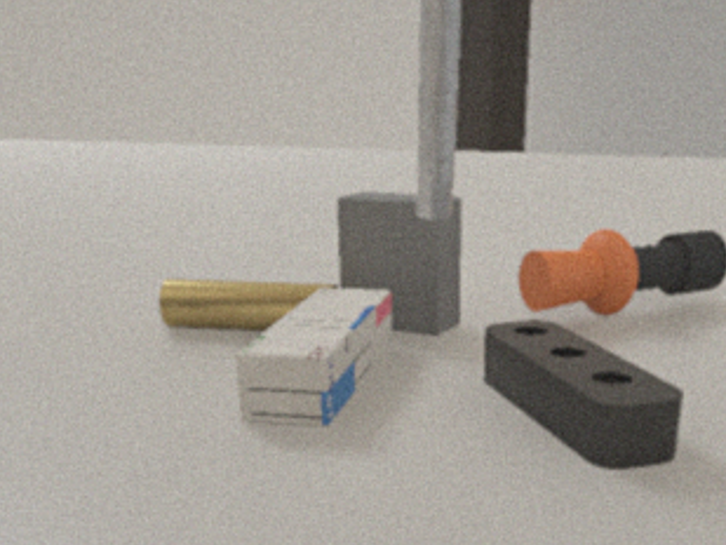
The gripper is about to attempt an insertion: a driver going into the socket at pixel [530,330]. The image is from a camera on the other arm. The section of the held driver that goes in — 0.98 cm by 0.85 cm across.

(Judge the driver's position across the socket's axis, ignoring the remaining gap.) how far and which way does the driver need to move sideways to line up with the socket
27 mm right
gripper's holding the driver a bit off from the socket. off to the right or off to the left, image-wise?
to the left
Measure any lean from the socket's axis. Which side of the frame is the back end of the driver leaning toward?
Right
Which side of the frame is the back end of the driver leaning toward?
Right
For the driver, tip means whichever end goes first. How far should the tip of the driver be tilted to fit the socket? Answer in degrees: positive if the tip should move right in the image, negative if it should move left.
+2°
